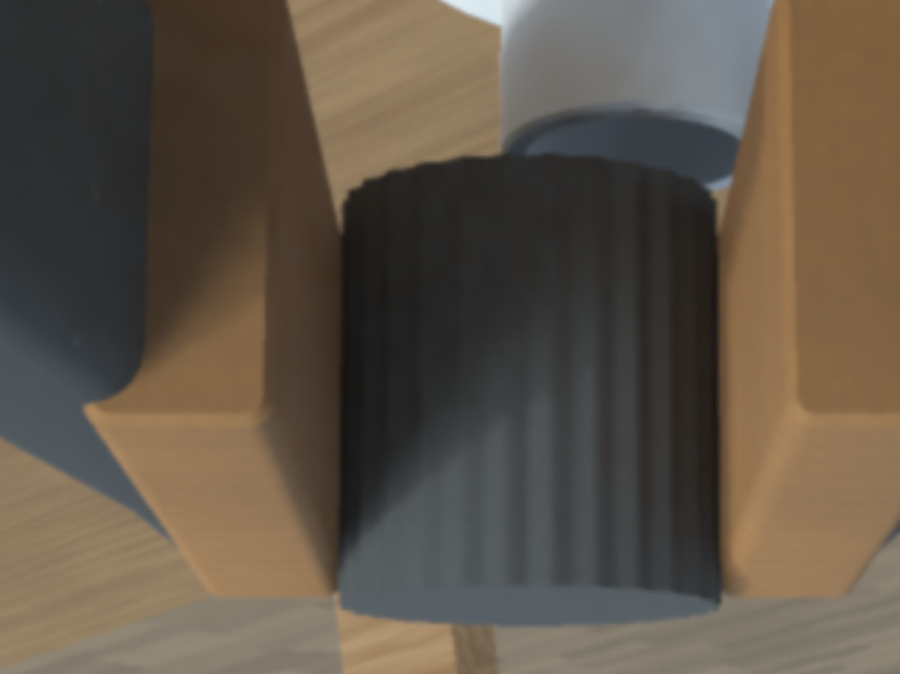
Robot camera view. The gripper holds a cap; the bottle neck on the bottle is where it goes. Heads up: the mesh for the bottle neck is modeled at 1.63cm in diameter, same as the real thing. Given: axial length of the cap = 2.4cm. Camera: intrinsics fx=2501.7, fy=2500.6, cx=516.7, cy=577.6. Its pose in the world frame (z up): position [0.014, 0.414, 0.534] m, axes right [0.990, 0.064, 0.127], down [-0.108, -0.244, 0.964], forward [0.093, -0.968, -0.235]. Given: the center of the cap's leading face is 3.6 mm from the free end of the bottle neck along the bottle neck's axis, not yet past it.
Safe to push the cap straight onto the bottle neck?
Not yet. Tilt the cap's tail end 4° nearer to the camera, pivoting on its leading end. Move the cap 6 mm to the right and 2 mm further from the camera. Then push it straight on.
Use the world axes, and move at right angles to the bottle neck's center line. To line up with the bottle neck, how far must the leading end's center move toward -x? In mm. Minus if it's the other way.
-6
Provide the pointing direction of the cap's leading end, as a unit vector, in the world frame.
[0.12, 0.13, -0.98]
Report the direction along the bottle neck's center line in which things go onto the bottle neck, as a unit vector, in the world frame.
[0.13, 0.06, -0.99]
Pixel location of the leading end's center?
(529, 206)
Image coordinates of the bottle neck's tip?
(636, 157)
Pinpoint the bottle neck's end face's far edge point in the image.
(634, 202)
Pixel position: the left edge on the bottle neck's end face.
(500, 158)
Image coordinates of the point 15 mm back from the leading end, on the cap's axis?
(529, 457)
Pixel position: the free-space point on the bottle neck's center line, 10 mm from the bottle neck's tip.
(637, 317)
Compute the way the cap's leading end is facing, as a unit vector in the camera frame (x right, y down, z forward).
[0.00, -0.99, 0.12]
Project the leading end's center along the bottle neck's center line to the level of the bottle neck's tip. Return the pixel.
(529, 148)
